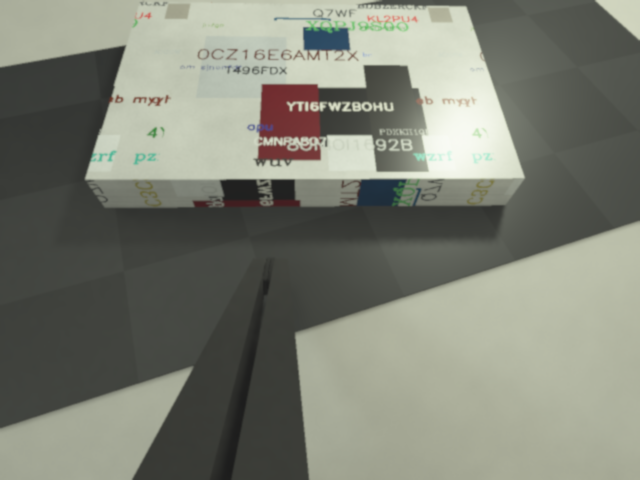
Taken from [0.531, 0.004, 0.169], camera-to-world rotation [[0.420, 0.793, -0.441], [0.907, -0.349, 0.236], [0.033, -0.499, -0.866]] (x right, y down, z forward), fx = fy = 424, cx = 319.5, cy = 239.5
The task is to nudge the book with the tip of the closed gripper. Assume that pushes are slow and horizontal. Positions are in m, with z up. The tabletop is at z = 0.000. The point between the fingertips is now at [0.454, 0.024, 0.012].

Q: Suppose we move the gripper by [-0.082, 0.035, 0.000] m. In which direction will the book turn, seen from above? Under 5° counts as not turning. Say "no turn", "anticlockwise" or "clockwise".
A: clockwise

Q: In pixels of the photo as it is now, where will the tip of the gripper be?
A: [275, 109]

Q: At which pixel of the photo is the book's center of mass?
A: [307, 94]

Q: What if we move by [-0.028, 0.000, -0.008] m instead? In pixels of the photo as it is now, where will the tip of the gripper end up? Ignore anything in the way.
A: [250, 223]
